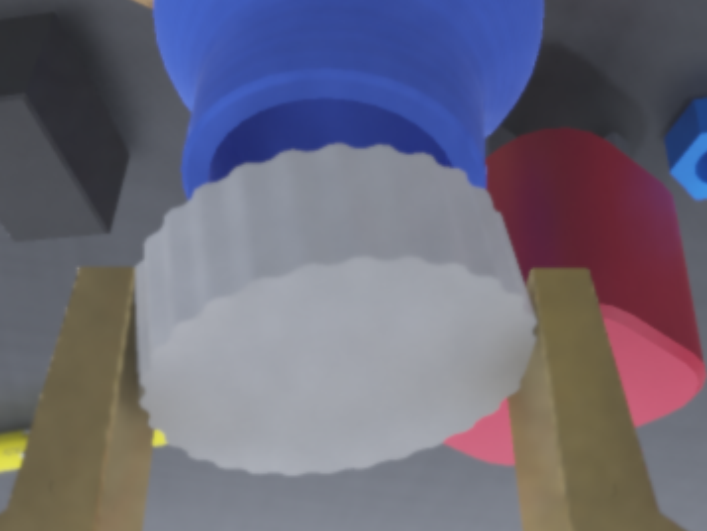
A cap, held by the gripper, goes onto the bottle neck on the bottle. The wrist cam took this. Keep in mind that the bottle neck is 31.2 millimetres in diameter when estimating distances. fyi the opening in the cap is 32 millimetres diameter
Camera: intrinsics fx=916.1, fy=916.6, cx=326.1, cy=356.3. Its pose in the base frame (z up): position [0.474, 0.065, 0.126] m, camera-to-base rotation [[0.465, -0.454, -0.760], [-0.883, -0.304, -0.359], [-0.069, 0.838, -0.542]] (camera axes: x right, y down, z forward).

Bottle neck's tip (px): (332, 195)
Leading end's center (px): (323, 281)
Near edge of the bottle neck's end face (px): (342, 80)
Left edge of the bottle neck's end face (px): (187, 182)
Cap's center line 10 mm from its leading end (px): (339, 369)
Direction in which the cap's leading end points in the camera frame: [-0.15, -0.83, 0.54]
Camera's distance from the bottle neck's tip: 9.5 cm
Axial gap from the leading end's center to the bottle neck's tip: 1.12 cm
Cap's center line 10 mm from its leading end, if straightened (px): (315, 369)
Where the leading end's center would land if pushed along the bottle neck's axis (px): (330, 195)

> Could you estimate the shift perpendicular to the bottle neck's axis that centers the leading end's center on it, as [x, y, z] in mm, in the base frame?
[0.0, -0.2, 0.0]

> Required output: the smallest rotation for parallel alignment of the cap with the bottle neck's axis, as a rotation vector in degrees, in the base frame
[-11, -6, 0]

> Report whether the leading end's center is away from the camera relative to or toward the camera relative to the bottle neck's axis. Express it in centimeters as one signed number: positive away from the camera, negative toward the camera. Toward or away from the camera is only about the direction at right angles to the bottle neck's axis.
0.00

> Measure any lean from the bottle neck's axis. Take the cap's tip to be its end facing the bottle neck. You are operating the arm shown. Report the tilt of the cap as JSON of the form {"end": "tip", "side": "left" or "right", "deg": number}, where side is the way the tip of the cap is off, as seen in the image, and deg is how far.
{"end": "tip", "side": "left", "deg": 12}

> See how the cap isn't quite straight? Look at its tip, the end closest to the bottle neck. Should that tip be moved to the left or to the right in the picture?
Right

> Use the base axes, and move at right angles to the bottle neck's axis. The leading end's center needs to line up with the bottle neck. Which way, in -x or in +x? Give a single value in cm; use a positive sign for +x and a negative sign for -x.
0.00
